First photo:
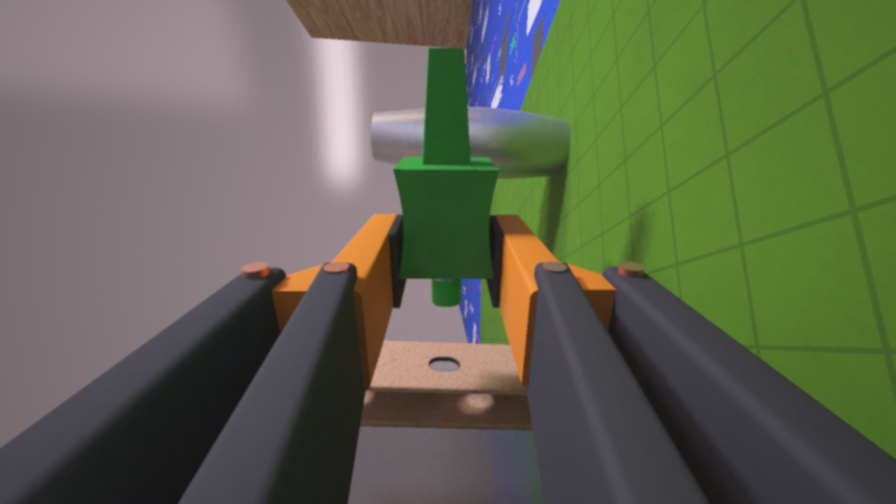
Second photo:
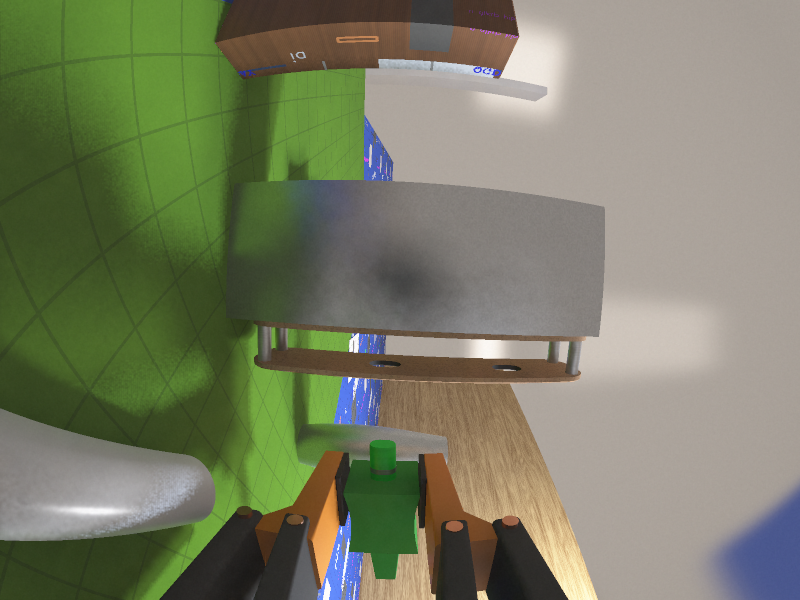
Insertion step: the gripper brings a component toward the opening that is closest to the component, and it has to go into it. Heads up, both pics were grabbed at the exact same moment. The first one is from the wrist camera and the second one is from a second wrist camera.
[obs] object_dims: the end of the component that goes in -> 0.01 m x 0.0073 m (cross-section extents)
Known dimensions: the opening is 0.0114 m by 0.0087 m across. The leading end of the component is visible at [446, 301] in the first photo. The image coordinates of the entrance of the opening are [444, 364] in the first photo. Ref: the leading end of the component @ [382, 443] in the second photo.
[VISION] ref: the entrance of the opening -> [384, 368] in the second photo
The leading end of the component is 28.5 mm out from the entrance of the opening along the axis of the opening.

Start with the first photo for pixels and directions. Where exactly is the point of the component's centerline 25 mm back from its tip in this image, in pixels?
[446, 232]
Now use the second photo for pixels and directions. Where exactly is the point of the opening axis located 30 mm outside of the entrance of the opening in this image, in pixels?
[381, 441]
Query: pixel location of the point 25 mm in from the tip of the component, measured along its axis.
[383, 496]
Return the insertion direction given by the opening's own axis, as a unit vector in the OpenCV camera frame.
[0.05, -1.00, -0.06]
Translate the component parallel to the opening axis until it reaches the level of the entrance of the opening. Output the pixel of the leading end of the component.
[385, 372]
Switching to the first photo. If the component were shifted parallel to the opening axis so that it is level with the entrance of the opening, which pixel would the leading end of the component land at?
[442, 371]
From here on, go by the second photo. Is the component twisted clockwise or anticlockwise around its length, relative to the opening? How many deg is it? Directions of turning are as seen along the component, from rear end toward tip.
0 degrees
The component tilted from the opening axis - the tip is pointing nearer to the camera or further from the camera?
Further
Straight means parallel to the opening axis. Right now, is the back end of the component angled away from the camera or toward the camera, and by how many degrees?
Toward the camera, 3 degrees
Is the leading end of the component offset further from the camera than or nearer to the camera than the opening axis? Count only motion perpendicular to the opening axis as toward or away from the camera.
Nearer
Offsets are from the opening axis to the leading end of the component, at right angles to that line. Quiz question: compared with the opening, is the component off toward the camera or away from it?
Toward it
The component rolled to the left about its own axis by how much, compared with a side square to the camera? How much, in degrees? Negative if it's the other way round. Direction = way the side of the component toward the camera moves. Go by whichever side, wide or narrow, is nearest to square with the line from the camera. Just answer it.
+4
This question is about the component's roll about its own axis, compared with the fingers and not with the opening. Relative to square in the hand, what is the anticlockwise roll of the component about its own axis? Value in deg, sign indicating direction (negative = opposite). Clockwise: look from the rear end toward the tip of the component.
0
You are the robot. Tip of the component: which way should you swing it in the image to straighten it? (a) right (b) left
a
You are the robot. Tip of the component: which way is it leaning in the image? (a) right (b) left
b
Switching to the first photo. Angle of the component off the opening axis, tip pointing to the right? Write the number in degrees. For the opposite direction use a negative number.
+3
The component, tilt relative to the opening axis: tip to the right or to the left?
Right
